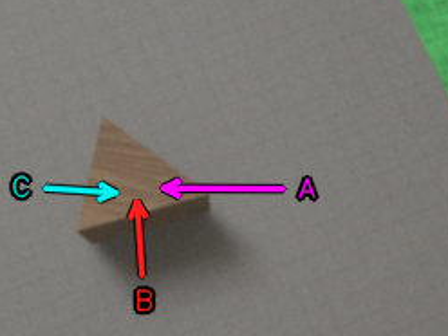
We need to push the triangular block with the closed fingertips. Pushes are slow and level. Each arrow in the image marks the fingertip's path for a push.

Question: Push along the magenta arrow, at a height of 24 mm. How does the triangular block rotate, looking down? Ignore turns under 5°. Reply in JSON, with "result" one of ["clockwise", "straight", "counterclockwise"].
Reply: {"result": "clockwise"}
